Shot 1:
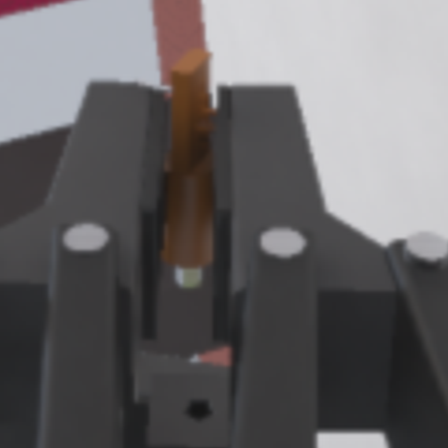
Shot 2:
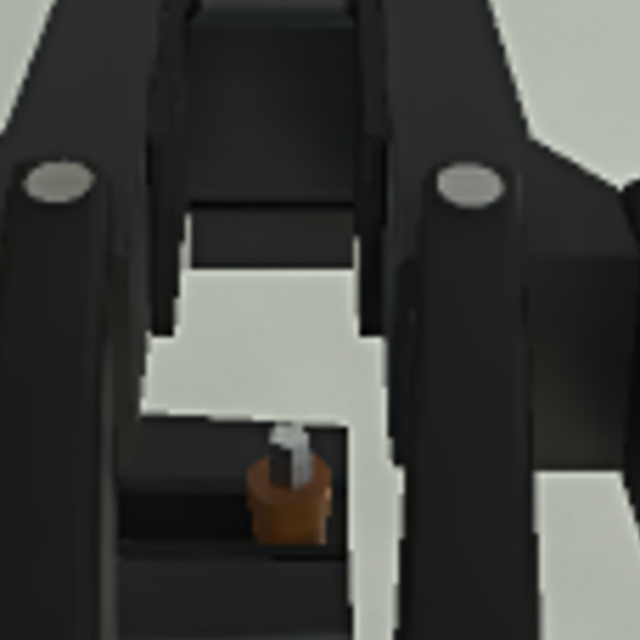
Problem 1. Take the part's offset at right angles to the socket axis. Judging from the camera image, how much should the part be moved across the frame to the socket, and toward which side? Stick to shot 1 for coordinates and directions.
1.6 mm toward the right
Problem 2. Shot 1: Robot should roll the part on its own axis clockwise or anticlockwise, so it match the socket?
anticlockwise
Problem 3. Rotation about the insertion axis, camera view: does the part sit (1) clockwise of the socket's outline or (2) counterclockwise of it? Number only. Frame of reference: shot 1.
1
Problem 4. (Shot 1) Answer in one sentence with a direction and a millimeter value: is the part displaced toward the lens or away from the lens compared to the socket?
It is displaced 1.8 mm away from the lens.
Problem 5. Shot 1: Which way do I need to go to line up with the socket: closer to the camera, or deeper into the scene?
Closer to the camera.
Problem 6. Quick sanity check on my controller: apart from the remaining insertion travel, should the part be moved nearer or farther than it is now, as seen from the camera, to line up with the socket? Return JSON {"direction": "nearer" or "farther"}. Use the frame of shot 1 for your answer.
{"direction": "nearer"}
